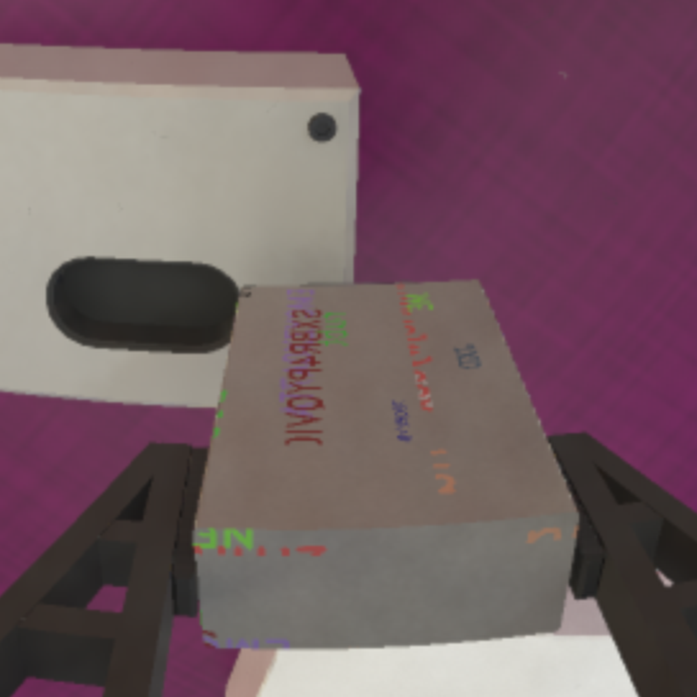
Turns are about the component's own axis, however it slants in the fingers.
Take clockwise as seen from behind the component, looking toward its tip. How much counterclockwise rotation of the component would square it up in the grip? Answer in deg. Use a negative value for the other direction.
-2
